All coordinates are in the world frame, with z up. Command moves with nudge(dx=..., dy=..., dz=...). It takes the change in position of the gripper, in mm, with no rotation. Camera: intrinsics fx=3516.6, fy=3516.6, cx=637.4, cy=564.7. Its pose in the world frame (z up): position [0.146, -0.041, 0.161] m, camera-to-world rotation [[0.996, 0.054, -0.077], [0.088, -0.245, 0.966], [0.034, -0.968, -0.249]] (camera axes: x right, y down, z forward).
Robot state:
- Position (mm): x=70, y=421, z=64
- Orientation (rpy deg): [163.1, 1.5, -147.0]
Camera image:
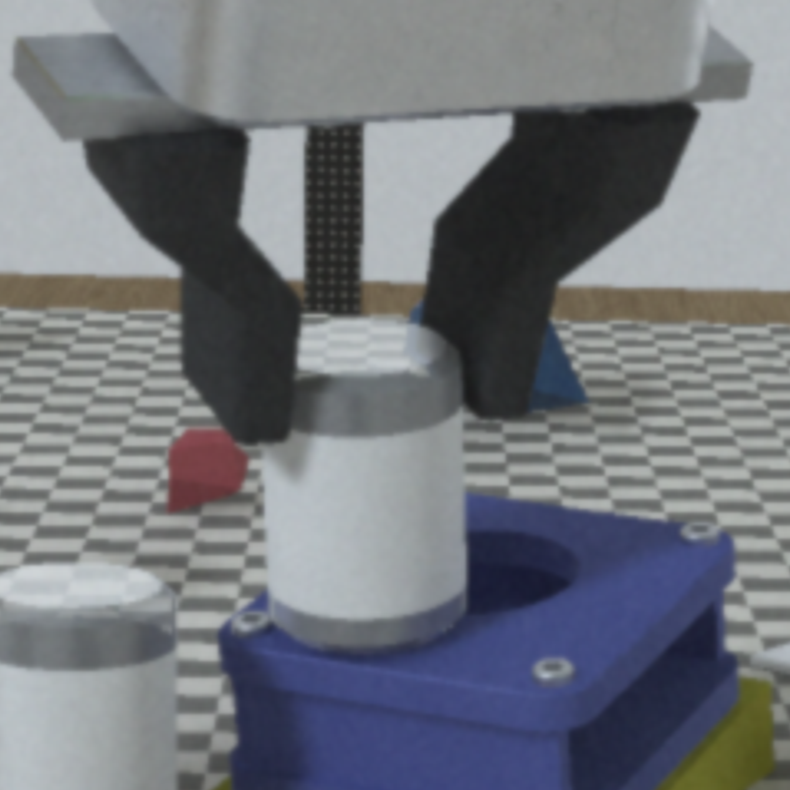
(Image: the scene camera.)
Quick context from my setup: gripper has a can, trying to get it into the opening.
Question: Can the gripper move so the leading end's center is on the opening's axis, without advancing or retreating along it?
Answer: nudge(dx=12, dy=18, dz=4)
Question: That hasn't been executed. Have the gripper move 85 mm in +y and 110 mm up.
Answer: nudge(dx=0, dy=85, dz=110)
